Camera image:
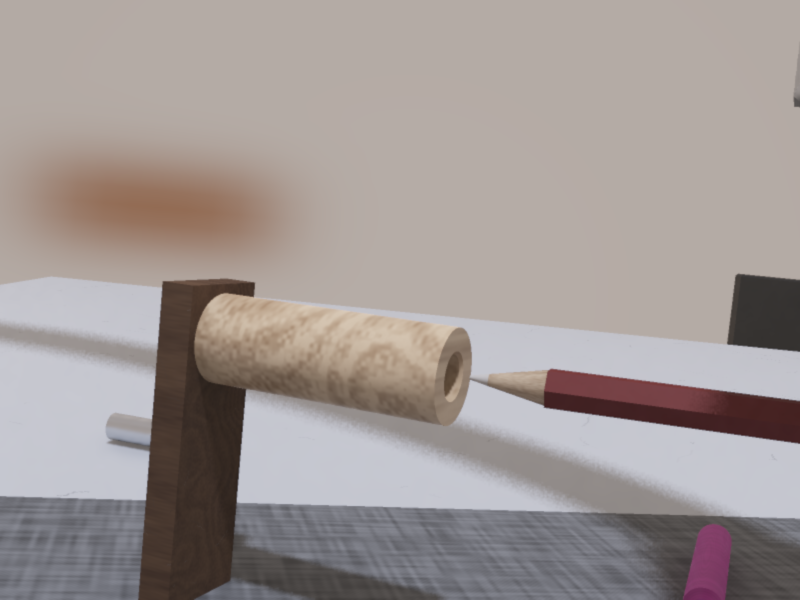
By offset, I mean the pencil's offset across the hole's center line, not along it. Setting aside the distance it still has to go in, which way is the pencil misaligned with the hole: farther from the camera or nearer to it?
Farther
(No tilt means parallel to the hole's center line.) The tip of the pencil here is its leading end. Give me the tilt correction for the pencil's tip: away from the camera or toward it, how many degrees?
Away from the camera, 6.9°
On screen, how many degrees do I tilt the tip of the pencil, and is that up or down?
1.6°, up
